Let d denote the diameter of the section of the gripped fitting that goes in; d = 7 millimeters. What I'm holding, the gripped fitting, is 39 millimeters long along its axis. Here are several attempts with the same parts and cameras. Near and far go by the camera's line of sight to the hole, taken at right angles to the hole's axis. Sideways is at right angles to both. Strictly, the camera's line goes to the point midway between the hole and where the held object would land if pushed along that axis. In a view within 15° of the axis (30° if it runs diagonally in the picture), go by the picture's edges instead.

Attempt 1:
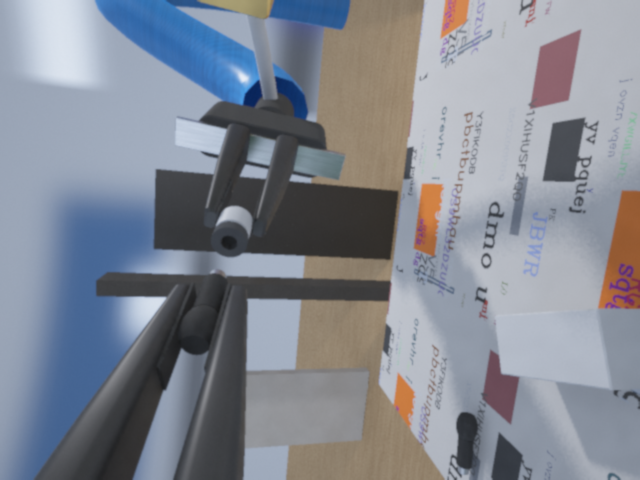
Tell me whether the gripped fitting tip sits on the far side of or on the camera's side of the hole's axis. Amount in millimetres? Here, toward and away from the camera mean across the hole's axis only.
0.0 mm

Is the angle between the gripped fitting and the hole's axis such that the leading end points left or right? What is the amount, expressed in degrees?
0.0°

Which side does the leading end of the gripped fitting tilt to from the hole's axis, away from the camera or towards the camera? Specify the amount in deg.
0.0°

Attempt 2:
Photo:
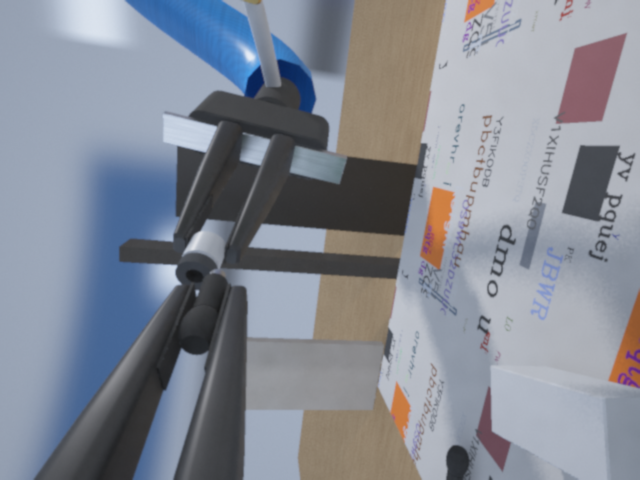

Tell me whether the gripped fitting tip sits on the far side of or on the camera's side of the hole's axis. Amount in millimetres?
9.0 mm to the camera's side

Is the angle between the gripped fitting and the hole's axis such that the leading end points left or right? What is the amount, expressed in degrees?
1.7° left

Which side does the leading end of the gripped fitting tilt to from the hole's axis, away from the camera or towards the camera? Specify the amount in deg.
6.3° away

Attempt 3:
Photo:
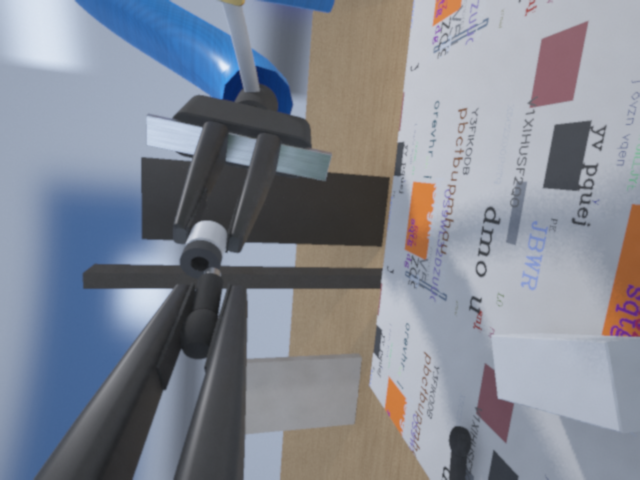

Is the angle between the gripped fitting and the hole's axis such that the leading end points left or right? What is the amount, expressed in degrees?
3.6° left

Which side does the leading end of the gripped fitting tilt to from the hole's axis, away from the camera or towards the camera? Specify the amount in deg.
2.6° towards

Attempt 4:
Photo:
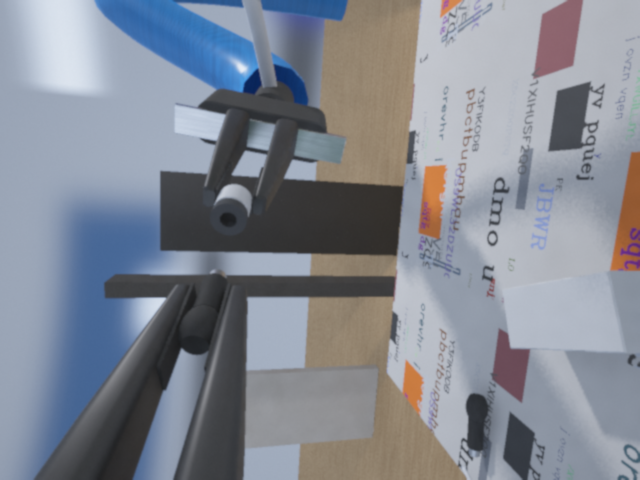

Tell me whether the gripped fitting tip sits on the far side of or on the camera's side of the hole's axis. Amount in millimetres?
10.1 mm to the far side

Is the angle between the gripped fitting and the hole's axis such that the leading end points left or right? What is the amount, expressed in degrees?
0.0°

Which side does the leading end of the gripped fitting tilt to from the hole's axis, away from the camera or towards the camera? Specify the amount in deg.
0.0°

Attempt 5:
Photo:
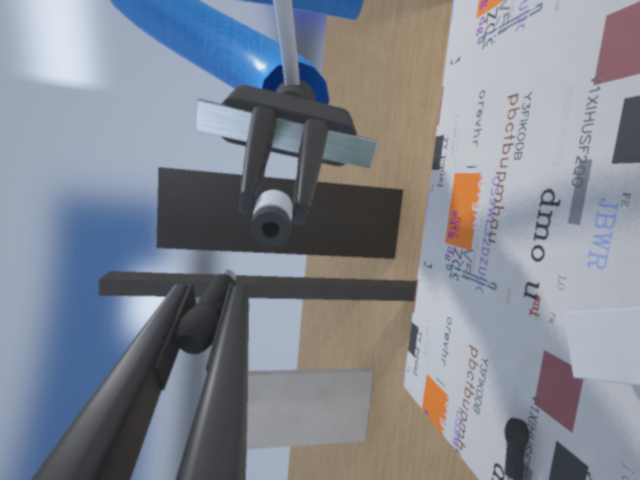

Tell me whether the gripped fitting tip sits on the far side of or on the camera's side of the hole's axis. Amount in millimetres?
20.4 mm to the far side

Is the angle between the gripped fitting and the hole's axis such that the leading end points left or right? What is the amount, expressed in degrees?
8.6° right

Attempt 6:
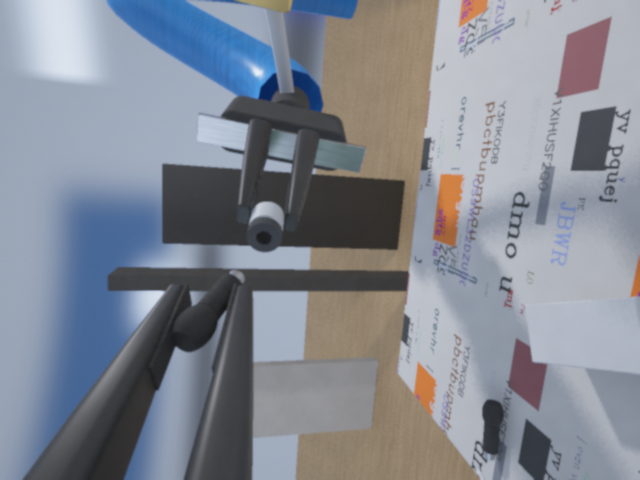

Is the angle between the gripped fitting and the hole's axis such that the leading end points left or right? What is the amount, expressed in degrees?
18.7° right
